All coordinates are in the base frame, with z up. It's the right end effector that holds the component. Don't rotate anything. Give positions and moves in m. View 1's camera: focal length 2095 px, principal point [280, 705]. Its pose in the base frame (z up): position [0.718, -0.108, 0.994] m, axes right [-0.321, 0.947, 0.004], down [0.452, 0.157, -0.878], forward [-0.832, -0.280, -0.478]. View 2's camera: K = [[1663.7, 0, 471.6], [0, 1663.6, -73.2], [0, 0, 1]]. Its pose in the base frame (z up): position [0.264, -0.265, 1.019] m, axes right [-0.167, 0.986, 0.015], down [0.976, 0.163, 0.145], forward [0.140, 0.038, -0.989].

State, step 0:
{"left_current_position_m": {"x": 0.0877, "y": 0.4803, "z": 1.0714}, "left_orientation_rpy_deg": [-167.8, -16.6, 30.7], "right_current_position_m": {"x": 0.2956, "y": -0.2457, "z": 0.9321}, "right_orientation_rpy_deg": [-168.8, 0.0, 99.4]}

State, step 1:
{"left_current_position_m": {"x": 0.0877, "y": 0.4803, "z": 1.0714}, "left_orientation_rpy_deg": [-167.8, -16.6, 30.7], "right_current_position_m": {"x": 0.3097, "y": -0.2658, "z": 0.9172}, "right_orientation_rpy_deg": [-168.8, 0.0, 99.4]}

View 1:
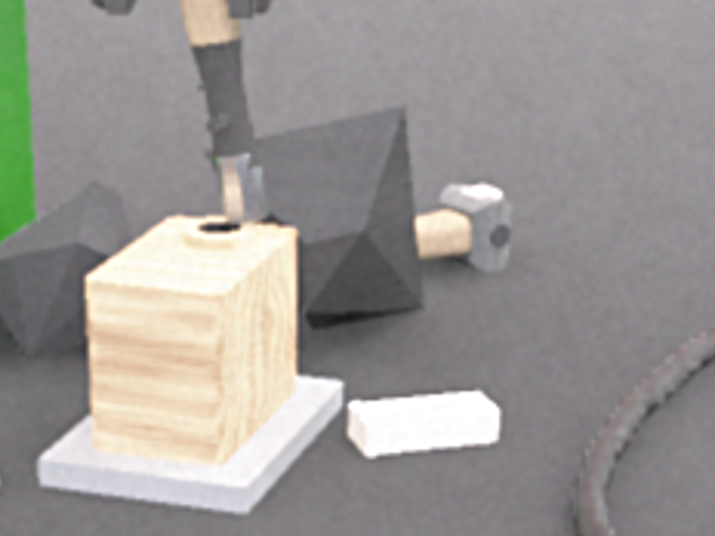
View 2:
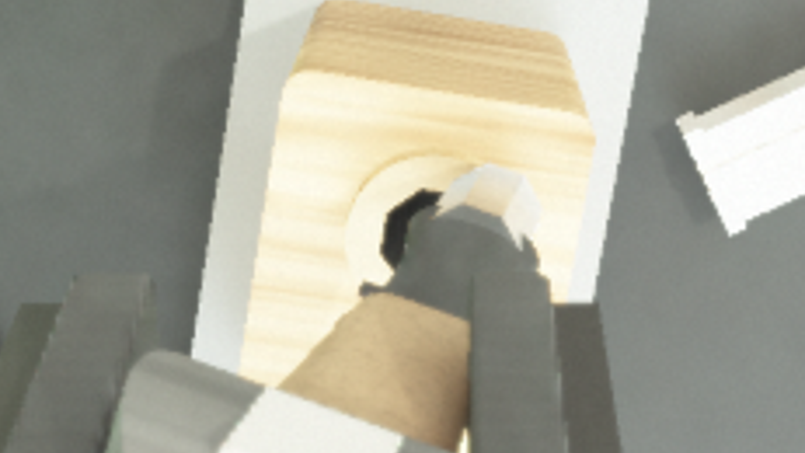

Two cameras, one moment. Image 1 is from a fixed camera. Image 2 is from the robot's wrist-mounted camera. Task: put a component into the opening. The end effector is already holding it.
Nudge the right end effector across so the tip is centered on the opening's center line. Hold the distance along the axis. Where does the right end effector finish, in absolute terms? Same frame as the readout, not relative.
{"x": 0.3138, "y": -0.2706, "z": 0.9172}

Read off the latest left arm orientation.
[-167.8, -16.6, 30.7]

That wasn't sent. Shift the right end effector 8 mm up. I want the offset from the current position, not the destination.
{"x": 0.0000, "y": 0.0000, "z": 0.0080}
